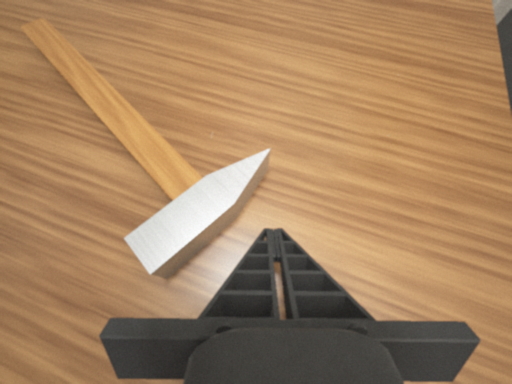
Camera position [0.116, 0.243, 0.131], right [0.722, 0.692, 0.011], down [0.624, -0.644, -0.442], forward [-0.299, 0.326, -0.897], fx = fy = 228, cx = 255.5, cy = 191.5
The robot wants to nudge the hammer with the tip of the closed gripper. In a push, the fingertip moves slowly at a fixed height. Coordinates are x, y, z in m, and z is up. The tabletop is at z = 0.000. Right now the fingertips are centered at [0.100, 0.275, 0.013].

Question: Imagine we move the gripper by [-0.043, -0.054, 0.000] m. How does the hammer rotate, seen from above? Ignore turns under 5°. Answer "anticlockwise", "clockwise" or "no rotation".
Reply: clockwise

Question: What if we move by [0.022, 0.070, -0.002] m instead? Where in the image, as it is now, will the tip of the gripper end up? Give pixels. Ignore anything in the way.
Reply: [374, 176]

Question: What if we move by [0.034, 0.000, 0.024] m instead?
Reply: [343, 272]

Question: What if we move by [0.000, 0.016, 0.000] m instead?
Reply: [292, 210]
